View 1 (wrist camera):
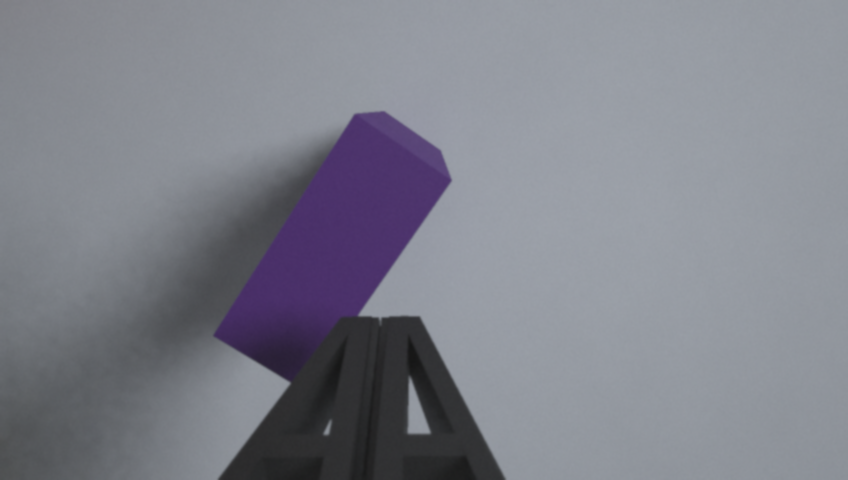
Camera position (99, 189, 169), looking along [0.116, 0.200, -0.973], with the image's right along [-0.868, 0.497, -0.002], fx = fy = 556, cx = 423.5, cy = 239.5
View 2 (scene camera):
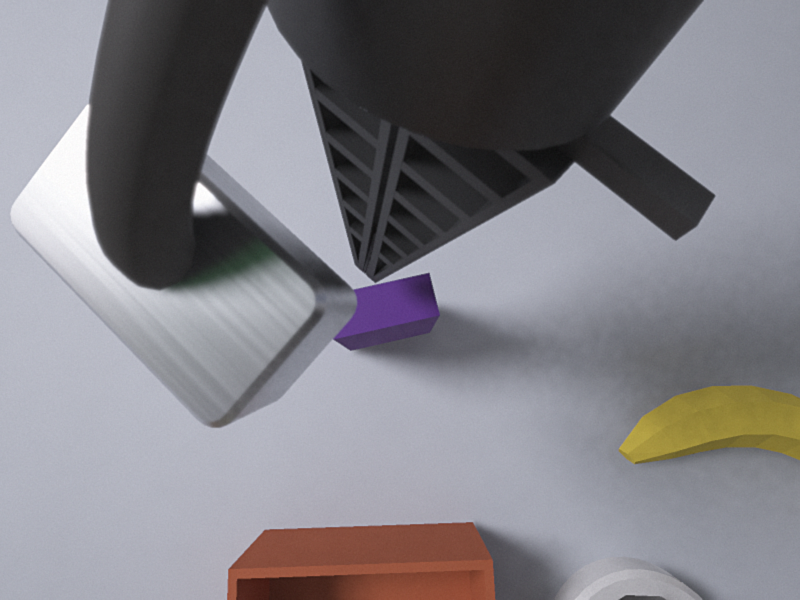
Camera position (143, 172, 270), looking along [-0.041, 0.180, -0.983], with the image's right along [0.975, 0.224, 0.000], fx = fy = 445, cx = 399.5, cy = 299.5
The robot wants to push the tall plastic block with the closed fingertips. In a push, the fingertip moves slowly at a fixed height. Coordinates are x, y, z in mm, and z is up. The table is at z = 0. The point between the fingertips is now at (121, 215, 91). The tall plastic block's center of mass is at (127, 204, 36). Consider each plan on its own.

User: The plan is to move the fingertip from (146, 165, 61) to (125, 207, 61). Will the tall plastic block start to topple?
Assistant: Yes.

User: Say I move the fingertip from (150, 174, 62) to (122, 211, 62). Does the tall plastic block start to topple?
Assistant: Yes

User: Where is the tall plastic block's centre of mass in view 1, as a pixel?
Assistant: (353, 221)

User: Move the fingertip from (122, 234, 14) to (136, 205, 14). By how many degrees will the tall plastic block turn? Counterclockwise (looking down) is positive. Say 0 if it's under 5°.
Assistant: -42
